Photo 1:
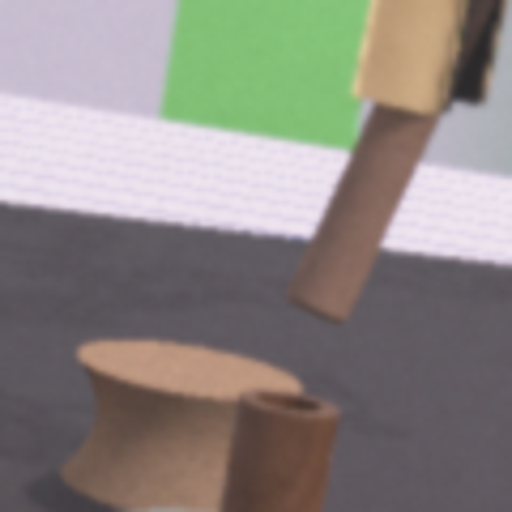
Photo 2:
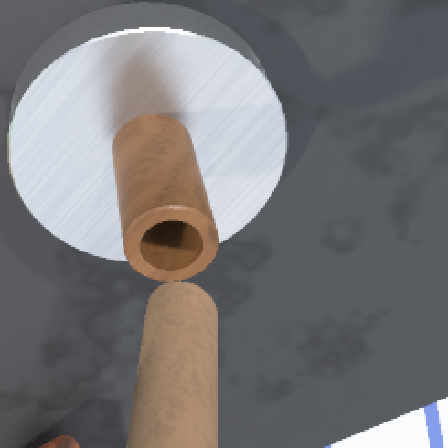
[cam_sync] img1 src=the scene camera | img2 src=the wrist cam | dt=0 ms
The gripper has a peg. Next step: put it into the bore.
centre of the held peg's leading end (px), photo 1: [313, 313]
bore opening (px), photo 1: [289, 402]
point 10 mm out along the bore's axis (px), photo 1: [299, 340]
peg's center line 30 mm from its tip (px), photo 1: [394, 136]
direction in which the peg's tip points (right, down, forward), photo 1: [-0.41, 0.91, 0.08]
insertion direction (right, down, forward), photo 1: [-0.14, 0.97, 0.18]
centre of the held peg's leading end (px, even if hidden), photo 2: [182, 308]
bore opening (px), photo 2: [171, 245]
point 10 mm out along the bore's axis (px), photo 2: [180, 292]
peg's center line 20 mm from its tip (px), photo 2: [175, 405]
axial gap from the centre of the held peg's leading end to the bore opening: 14.4 mm
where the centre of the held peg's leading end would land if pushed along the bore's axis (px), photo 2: [168, 239]
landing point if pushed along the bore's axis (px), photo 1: [297, 403]
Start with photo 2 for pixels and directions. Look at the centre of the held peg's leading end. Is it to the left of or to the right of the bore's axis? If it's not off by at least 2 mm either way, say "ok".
ok
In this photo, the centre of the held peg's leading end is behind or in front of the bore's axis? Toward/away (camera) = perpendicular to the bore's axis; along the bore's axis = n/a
in front
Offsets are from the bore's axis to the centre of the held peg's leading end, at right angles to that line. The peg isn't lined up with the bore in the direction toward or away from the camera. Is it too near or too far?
Too near
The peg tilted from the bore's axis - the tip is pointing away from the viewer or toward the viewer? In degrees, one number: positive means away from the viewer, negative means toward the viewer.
14
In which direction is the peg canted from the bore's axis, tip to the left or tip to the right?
right
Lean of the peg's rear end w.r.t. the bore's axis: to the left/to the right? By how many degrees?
left, 9°
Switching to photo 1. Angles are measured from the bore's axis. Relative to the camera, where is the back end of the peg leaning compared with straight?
Away from the camera
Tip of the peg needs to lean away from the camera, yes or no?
Yes
